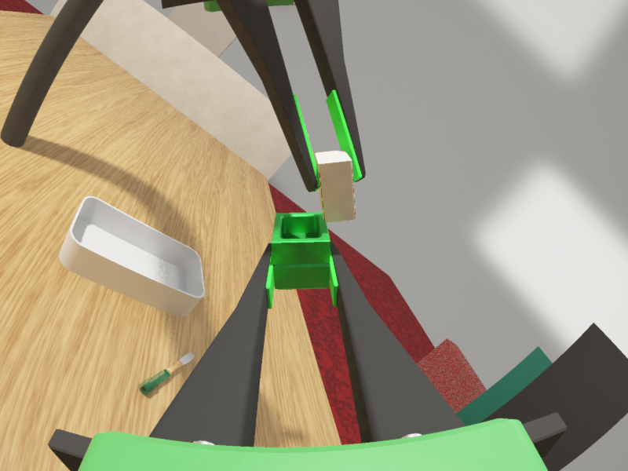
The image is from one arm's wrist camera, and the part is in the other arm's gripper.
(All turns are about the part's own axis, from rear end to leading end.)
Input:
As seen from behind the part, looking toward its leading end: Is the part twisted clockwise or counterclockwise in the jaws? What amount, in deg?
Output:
Clockwise, 17.8°

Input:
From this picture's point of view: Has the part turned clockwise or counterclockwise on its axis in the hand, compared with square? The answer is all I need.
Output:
Clockwise

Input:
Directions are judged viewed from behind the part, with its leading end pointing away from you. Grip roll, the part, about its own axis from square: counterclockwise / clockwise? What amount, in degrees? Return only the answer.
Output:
Clockwise, 17.8°

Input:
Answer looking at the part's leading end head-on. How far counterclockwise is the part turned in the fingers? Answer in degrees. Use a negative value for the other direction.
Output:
17.8
